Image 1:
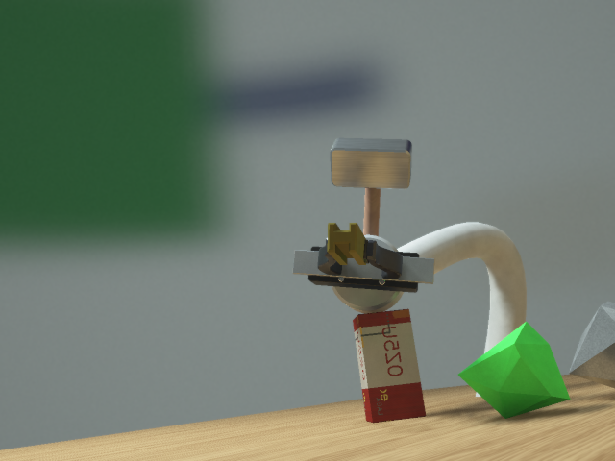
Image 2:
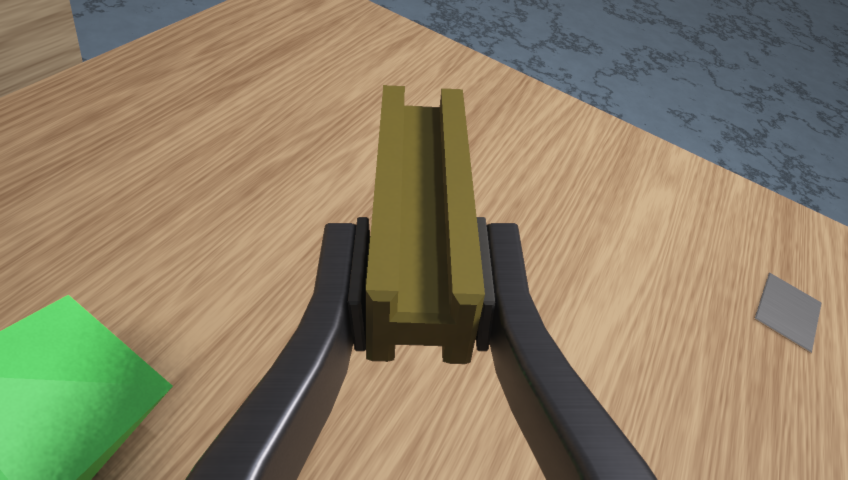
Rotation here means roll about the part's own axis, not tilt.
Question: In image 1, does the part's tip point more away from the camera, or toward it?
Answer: Toward

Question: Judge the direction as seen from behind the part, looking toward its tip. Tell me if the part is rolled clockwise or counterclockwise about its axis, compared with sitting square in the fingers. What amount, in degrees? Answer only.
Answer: 4° clockwise

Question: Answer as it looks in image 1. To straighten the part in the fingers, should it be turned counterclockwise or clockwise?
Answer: Clockwise

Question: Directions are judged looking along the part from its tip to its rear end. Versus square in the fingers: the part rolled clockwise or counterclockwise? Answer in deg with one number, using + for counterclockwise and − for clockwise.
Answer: 4

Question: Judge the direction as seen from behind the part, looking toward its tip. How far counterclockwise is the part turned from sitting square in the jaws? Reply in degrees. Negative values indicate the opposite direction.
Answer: -4
